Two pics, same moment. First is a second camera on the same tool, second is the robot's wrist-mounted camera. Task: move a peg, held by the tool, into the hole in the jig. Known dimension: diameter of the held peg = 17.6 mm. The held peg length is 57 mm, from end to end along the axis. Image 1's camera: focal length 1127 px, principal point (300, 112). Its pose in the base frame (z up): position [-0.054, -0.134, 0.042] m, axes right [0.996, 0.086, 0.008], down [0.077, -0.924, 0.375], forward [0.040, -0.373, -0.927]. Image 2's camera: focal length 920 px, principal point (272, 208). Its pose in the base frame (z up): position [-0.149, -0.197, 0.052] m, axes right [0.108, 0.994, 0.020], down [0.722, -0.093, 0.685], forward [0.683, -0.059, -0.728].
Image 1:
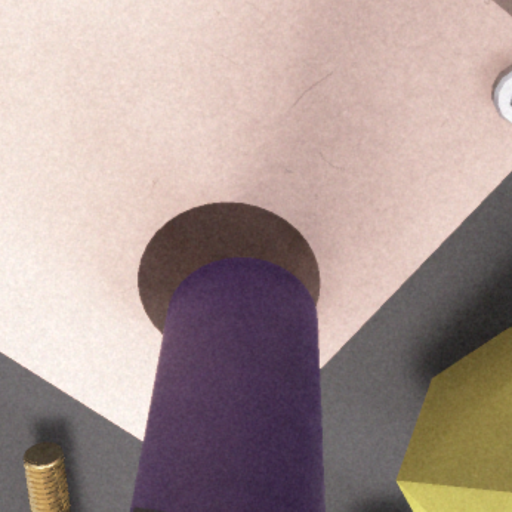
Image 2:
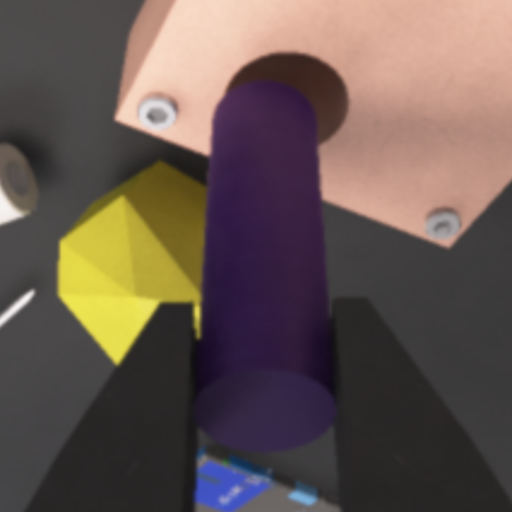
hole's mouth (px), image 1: (229, 283)
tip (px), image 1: (242, 323)
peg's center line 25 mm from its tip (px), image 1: (231, 469)
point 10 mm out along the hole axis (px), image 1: (224, 331)
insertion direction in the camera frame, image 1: [-0.01, -0.37, 0.93]
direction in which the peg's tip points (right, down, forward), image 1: [-0.01, -0.39, 0.92]
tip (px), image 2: (264, 123)
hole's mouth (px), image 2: (286, 105)
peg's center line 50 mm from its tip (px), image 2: (264, 366)
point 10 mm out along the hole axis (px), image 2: (287, 143)
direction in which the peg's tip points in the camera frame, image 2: [-0.01, -0.69, 0.73]
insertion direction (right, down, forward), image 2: [-0.02, -0.69, 0.73]
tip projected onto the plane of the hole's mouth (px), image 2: (264, 116)
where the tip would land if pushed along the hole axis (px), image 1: (243, 313)
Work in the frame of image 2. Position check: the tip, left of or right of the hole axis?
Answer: left
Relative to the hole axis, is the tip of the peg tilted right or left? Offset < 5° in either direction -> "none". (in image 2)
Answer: none
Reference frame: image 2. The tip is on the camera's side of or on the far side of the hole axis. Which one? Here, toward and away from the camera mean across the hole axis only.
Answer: far side
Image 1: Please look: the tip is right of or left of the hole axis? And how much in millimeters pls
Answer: right, 1.9 mm
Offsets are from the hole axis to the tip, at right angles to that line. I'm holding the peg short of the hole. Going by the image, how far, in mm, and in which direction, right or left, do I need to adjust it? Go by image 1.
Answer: 1.9 mm, left
